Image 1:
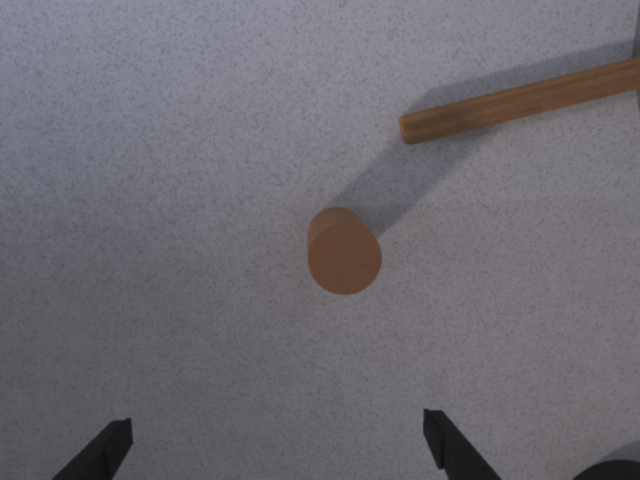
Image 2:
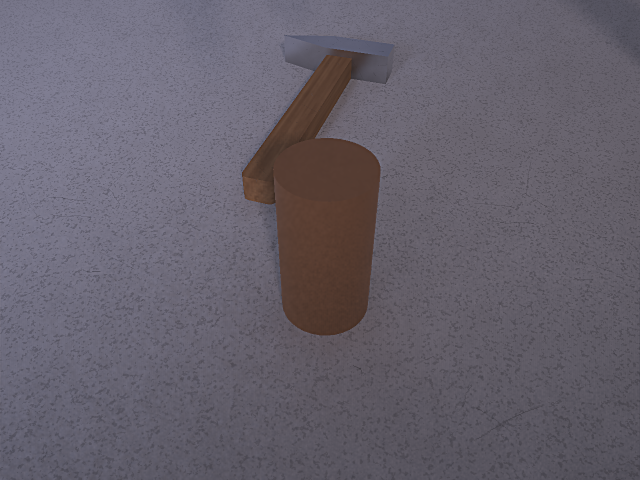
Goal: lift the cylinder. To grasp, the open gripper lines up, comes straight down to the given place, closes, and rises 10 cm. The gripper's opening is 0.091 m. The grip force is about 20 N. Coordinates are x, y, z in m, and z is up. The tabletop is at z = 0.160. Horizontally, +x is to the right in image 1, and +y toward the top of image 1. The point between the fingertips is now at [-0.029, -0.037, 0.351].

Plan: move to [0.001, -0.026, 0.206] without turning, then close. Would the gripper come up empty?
Yes
